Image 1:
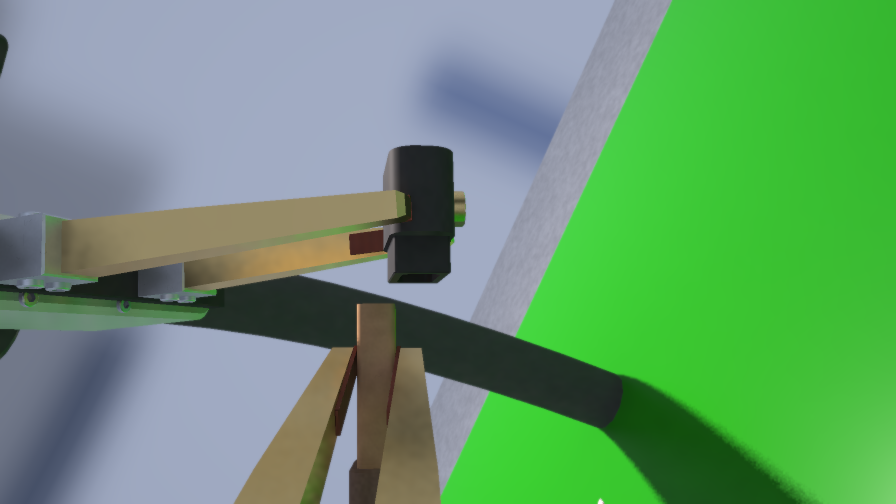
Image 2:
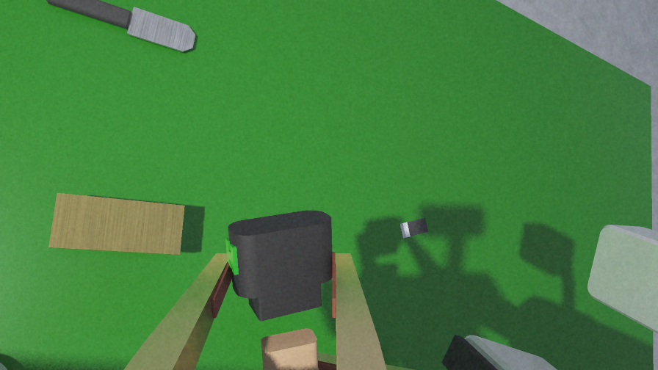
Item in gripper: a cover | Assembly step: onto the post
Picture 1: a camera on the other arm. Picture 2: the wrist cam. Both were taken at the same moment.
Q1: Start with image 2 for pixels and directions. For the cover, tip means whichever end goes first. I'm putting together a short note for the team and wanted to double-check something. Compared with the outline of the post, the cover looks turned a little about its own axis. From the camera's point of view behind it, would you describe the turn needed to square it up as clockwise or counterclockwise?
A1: Clockwise

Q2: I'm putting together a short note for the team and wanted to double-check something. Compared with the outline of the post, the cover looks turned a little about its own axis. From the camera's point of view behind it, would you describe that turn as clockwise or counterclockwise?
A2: Counterclockwise

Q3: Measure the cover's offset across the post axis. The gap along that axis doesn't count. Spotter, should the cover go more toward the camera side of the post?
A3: Yes

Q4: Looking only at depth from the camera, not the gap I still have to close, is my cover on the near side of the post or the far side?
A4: It's on the far side.

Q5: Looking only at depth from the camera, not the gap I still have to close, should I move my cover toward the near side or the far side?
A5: Toward the near side.

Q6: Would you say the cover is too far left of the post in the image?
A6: Yes

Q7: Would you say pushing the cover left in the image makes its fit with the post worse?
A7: Yes

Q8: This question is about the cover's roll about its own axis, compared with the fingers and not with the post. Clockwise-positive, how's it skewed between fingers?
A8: -25°

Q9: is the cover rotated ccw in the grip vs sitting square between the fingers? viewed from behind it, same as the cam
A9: yes

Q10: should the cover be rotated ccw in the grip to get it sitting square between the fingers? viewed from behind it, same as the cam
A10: no
